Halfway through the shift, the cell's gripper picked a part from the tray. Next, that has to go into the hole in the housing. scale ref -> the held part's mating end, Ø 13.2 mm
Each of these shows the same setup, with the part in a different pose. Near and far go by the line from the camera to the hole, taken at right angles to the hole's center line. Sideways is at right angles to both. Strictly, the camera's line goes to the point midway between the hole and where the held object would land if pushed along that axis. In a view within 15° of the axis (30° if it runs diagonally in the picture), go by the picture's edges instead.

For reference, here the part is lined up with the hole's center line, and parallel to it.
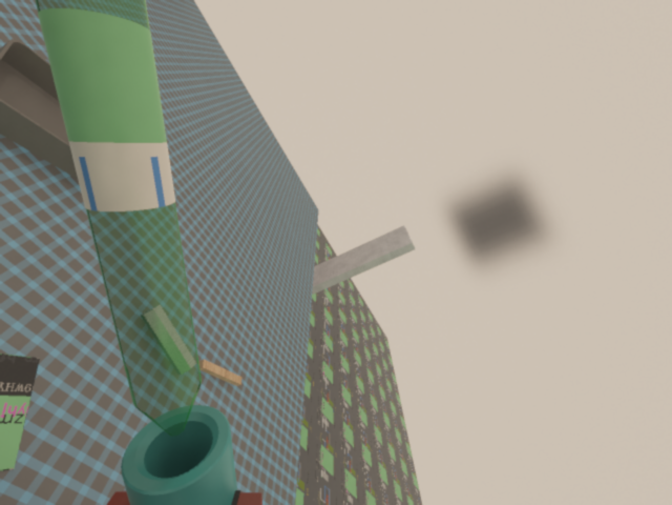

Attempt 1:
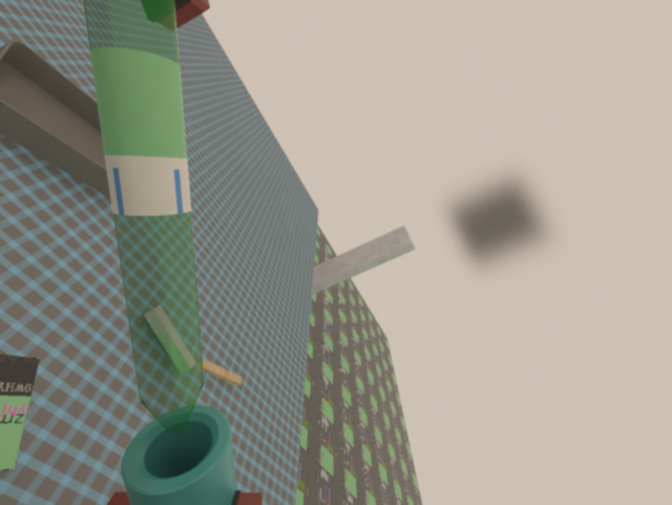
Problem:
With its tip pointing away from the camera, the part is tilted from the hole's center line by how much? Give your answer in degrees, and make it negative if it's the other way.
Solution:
-4
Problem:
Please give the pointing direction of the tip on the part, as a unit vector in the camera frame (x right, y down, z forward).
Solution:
[-0.04, 0.97, 0.26]
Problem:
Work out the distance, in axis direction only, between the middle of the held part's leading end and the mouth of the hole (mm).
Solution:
1 mm
